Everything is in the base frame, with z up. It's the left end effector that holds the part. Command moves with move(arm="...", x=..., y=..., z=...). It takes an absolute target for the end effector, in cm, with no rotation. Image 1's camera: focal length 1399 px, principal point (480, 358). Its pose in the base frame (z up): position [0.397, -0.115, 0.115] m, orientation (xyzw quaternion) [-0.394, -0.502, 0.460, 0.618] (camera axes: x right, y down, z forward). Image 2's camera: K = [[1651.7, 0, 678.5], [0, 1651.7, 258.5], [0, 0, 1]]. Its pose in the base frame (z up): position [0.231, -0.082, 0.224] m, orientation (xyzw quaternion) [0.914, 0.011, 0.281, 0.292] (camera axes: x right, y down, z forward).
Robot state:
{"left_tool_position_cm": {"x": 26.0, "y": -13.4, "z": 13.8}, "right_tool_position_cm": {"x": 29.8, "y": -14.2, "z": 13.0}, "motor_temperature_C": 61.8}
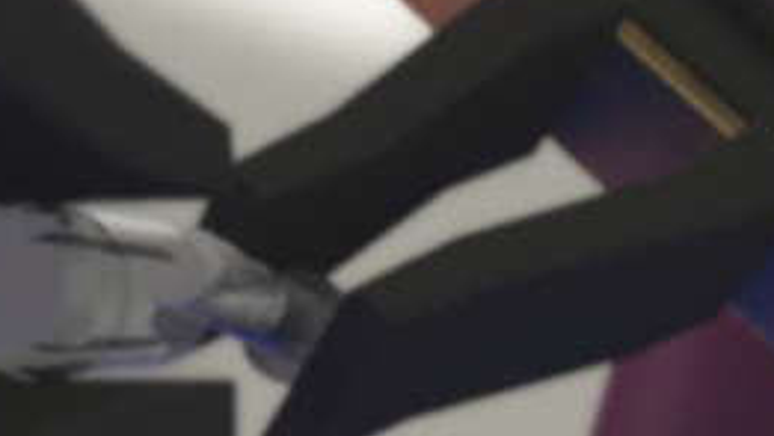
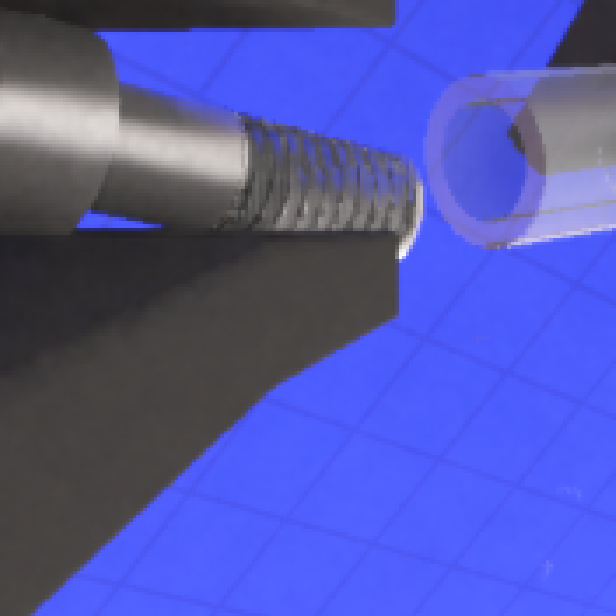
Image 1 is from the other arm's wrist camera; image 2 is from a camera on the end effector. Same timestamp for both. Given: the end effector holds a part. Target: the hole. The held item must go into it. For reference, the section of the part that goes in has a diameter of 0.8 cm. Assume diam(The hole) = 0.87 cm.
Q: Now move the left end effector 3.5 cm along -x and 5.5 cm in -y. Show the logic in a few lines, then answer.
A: Now at {"x": 26.0, "y": -13.4, "z": 13.8}
Move by {"x": -3.5, "y": -5.5, "z": 0.0}
x: 26.0 - 3.5 = 22.5
y: -13.4 - 5.5 = -18.9
z: 13.8 + 0.0 = 13.8
Final answer: move(arm="left", x=22.5, y=-18.9, z=13.8)

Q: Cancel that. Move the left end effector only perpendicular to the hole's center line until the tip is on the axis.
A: move(arm="left", x=26.0, y=-13.3, z=13.5)
